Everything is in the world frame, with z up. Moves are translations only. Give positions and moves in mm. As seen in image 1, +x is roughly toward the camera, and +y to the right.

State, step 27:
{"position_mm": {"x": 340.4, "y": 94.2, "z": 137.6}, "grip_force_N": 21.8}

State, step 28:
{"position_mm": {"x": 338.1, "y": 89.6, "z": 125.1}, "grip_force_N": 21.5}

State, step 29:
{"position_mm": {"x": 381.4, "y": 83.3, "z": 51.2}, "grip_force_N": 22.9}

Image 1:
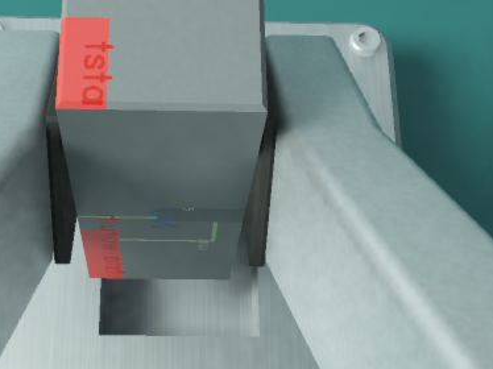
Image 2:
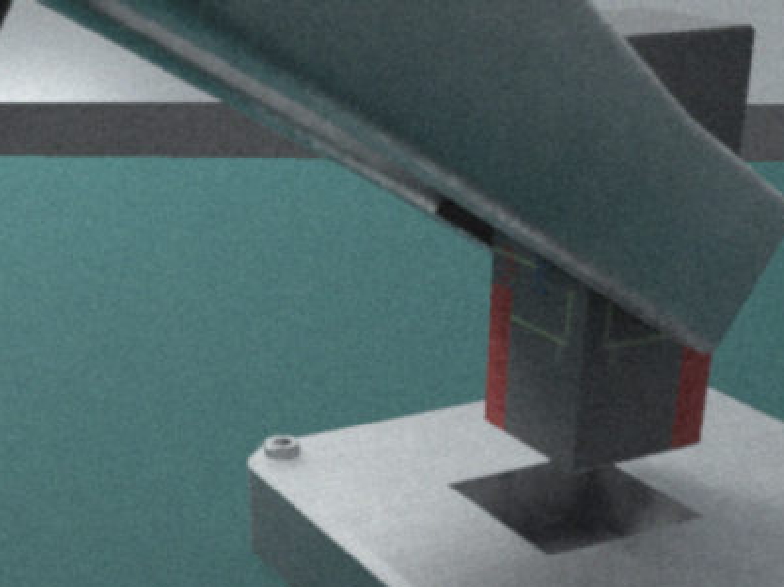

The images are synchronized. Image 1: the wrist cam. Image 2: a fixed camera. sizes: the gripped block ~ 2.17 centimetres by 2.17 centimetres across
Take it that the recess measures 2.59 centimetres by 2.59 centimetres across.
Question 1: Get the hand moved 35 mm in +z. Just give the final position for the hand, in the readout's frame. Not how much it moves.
{"x": 381.4, "y": 83.3, "z": 86.2}
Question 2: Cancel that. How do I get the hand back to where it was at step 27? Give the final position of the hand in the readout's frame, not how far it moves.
{"x": 340.4, "y": 94.2, "z": 137.6}
